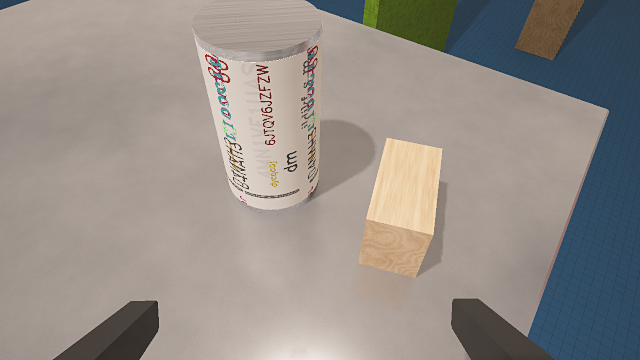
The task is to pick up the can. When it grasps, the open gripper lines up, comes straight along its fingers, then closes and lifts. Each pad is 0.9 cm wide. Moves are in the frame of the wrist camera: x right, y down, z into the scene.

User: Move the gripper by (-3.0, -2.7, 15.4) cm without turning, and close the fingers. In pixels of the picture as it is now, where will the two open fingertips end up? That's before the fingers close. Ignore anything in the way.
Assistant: (209, 195) and (331, 195)

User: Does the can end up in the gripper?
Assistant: No.

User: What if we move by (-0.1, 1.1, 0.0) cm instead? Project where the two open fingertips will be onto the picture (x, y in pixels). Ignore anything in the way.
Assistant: (154, 352) and (447, 349)

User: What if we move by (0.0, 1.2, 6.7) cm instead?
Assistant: (220, 289) and (401, 288)
